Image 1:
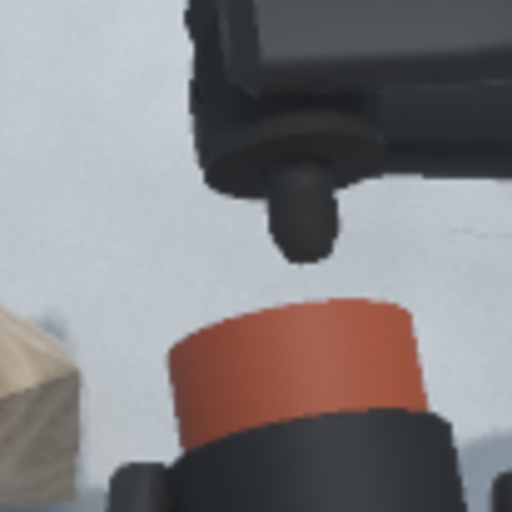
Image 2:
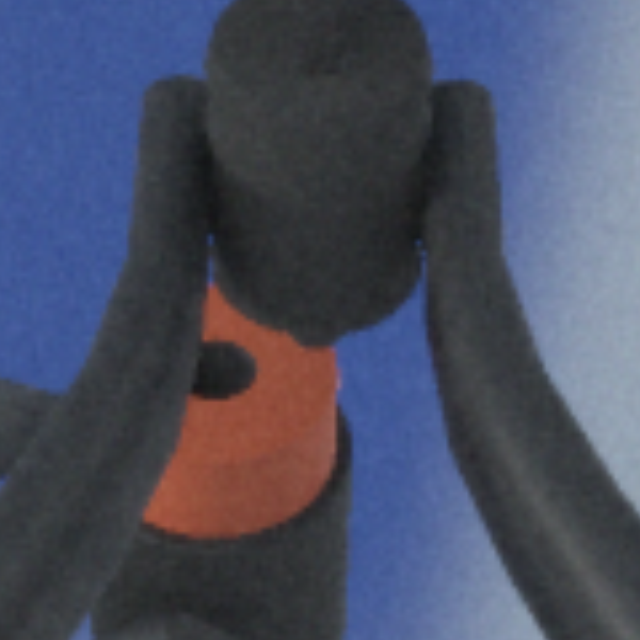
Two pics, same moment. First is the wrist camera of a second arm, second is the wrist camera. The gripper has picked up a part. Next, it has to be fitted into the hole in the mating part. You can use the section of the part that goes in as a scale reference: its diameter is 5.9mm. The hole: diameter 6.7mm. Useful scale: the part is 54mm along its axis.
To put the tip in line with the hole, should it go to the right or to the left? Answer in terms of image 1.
left

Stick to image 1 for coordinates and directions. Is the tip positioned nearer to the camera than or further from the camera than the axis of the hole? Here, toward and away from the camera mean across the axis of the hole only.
further
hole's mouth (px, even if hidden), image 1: (289, 340)
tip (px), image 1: (308, 257)
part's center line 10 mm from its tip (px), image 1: (293, 143)
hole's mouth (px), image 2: (215, 369)
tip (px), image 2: (315, 331)
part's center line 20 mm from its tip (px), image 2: (317, 136)
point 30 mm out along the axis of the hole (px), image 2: (211, 76)
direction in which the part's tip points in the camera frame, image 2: [-0.01, 0.73, 0.68]
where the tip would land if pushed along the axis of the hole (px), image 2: (313, 413)
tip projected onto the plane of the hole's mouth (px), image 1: (327, 362)
